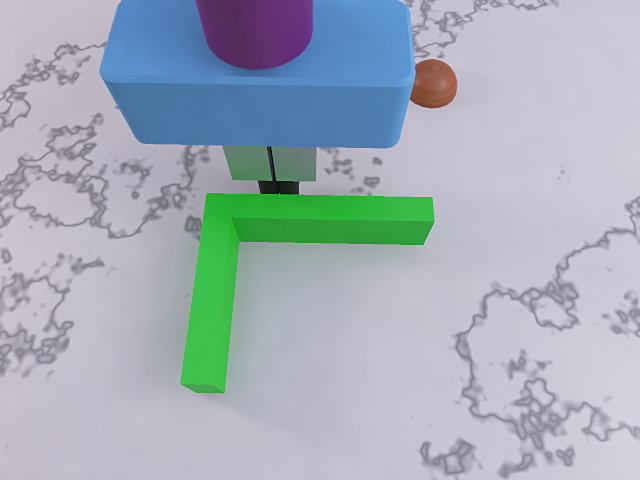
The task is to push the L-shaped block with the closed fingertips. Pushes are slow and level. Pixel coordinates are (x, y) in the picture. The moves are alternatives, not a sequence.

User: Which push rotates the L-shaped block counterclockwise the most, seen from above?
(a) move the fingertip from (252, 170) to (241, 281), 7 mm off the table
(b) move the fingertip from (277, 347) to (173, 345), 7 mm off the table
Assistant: (a)

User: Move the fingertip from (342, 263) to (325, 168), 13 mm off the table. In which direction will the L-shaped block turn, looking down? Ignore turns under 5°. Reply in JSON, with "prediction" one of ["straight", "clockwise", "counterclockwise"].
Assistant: {"prediction": "counterclockwise"}

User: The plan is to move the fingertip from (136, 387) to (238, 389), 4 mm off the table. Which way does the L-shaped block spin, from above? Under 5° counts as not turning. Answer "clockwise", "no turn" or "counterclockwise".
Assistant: counterclockwise

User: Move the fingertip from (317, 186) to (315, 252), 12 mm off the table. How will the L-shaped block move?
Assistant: It slides, and turns clockwise by about 15° (seen from above).

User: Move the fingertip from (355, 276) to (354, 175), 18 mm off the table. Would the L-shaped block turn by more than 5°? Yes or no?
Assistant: Yes

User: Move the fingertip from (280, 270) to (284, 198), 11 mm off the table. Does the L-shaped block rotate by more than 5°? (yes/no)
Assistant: no

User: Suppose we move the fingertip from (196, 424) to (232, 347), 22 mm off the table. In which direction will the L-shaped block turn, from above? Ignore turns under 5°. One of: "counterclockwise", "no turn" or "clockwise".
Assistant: no turn

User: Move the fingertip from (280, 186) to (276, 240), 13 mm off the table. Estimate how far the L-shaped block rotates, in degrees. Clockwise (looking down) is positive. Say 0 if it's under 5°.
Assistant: 0

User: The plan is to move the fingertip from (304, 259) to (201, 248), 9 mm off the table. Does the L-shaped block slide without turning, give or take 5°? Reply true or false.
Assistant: true

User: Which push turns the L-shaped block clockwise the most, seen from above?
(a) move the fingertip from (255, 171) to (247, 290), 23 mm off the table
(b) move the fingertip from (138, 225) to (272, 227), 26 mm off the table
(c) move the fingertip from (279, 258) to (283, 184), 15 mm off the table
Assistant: (b)

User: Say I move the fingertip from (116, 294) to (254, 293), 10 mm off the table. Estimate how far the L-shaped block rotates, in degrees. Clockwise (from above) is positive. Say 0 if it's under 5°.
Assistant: -12

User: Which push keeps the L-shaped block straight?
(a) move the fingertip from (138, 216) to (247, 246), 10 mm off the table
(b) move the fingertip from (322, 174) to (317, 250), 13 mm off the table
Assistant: (a)
